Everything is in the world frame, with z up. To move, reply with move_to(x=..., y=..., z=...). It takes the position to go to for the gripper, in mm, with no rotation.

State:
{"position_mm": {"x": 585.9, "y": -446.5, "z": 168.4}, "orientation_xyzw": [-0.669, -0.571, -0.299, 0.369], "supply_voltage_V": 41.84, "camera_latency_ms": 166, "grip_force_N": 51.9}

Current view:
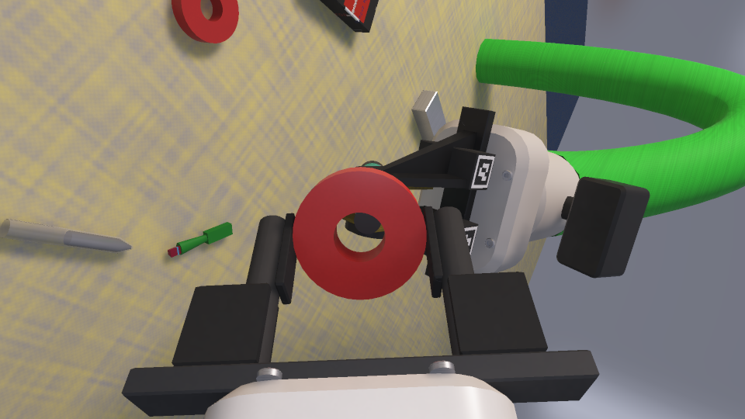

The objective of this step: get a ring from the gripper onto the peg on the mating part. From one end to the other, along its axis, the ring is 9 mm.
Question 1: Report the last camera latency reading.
166 ms
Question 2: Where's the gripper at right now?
{"x": 585.9, "y": -446.5, "z": 168.4}
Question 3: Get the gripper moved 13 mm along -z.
move_to(x=585.9, y=-446.5, z=155.4)
